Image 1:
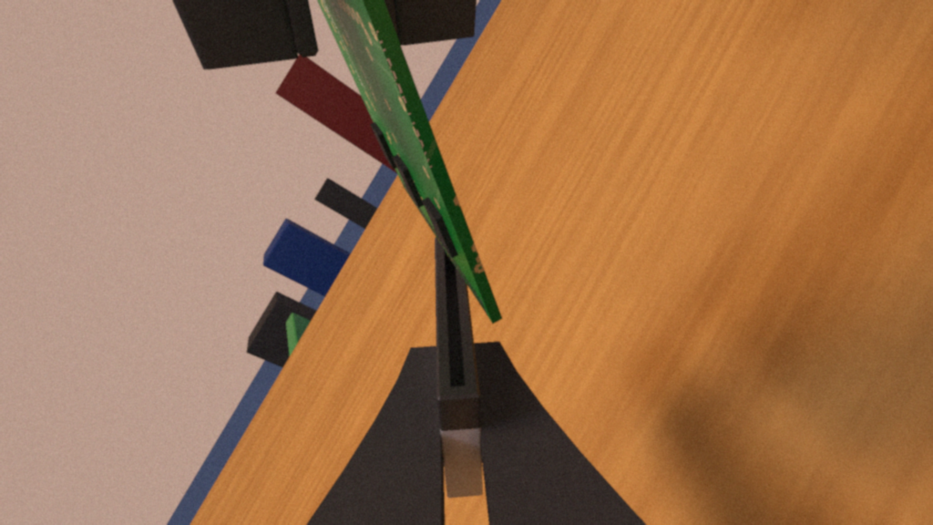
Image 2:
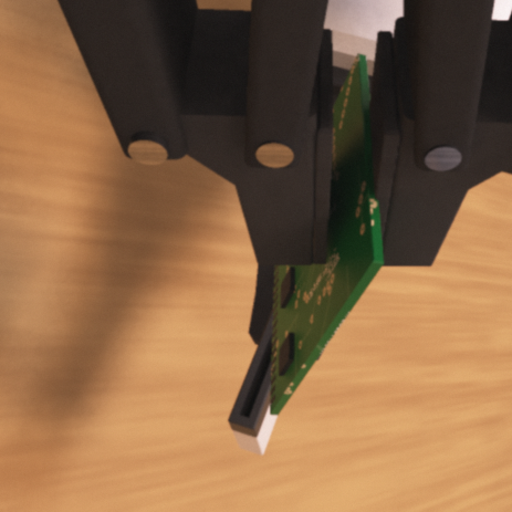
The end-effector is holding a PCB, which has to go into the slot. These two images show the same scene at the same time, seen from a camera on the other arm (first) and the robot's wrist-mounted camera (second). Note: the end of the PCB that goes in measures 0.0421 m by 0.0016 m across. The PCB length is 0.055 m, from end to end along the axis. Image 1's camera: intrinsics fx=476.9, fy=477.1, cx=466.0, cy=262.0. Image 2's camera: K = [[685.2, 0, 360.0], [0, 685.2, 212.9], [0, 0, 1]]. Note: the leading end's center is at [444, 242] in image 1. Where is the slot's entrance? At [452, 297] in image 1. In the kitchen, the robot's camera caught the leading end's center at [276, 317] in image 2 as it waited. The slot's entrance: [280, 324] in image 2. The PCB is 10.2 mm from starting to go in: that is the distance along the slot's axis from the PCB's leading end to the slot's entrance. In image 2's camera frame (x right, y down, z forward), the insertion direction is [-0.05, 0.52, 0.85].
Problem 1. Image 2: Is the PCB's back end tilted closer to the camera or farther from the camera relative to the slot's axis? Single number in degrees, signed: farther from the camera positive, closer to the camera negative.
3
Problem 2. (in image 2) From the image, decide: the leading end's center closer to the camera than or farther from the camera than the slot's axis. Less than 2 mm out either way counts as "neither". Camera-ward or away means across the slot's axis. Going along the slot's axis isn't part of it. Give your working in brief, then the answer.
Image 2: leading end at [276, 317], slot at [280, 324]
Image 1: leading end at [444, 242], slot at [452, 297]
Let g be the gap along the axis, d the offset away from image 2's camera, and s the offset to the right in image 2
s ≈ -0.6 mm
In image 2 it looks 1.5 mm out along the axis: 0.38 g + 0.92 d = 1.5
In image 1 it looks 9.7 mm out along the axis: 0.8 g - 0.53 d - 0.28 s = 9.7
Solving: g = 10.2 mm, d = -2.6 mm
So: closer
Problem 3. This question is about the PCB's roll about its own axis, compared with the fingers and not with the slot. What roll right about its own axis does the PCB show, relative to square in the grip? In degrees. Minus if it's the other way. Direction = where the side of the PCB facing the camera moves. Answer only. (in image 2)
1
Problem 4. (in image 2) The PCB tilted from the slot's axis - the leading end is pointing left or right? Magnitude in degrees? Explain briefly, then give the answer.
Leading end at [276, 317]
50 mm back along its center line: [358, 164]
If it were straight, that would be at [257, 183]
The difference has a component of 104.6 px right
At about 6.63 px/mm, that's 104.6 / 6.63 = 15.8 mm
Its back end leans asin(15.8 / 50) = 18° that way, so its leading end points left
So: left, 18°
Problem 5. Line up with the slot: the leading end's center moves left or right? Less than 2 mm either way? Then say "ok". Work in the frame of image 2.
ok
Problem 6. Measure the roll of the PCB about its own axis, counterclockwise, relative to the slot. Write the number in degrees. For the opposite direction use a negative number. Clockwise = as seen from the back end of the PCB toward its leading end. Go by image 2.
18
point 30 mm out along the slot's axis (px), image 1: [441, 133]
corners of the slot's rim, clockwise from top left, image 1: [443, 239], [453, 238], [465, 385], [450, 387]
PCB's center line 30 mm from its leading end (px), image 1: [374, 79]
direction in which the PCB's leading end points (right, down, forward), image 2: [-0.35, 0.58, 0.73]
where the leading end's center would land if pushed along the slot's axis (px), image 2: [279, 335]
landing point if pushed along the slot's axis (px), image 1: [447, 289]
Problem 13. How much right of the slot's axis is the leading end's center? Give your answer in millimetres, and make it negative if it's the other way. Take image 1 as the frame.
-0.7
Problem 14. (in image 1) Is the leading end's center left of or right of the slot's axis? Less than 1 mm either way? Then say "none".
none
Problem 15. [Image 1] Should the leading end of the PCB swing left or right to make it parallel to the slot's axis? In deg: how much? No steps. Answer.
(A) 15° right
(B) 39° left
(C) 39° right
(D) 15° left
D
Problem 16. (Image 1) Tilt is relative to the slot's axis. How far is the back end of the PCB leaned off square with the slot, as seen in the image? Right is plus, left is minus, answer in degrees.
-15°
